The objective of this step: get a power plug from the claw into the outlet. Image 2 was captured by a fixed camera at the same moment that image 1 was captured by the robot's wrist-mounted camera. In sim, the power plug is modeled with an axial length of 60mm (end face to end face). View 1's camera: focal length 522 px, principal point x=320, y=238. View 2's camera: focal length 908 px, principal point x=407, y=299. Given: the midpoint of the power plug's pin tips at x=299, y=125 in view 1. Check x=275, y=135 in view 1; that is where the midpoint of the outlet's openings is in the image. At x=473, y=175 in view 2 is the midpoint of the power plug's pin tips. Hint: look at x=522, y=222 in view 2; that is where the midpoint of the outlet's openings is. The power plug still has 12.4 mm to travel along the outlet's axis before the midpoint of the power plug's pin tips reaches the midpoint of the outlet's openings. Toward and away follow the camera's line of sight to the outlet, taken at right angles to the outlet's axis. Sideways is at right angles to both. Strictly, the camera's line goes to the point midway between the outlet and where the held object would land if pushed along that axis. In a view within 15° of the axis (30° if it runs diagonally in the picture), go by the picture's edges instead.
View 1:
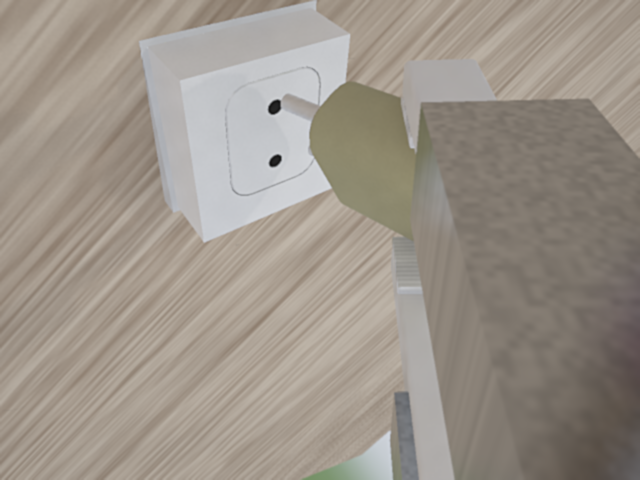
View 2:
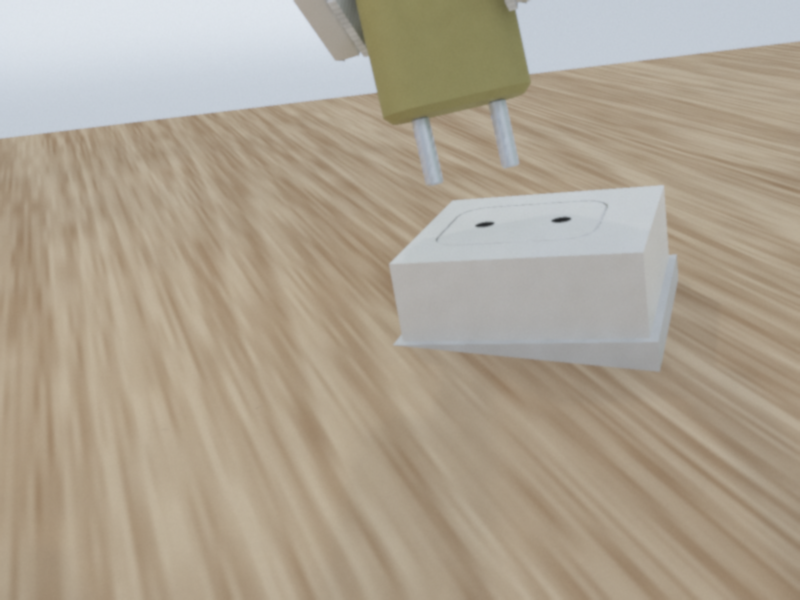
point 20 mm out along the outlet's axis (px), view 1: x=313, y=172
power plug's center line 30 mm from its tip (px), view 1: x=389, y=165
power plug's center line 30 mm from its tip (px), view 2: x=445, y=52
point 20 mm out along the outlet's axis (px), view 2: x=512, y=140
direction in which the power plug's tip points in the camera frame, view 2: [0.23, 0.97, 0.11]
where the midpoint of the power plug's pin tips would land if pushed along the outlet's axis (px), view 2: x=480, y=224
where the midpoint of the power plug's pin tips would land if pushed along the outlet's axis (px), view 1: x=275, y=103

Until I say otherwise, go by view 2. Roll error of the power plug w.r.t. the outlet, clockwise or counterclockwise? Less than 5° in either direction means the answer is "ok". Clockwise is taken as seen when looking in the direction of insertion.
counterclockwise

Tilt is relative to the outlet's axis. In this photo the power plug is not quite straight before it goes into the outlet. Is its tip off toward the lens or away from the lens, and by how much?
Toward the lens, 13°

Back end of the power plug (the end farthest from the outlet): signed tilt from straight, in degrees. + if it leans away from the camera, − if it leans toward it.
13°

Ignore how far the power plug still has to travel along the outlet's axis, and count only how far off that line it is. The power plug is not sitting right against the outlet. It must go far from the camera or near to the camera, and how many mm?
Near to the camera, by 2.9 mm.

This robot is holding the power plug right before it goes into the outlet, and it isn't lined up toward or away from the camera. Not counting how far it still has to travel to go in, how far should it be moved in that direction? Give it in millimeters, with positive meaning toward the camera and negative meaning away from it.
+2.9 mm

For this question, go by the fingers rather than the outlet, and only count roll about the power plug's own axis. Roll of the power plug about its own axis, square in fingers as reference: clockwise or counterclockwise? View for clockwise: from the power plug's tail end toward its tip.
counterclockwise

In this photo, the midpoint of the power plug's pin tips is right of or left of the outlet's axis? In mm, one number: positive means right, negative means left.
-10.3

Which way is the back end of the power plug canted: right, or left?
It's canted left.

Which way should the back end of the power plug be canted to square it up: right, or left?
It should be canted right.

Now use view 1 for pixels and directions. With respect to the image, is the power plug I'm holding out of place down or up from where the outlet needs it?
up
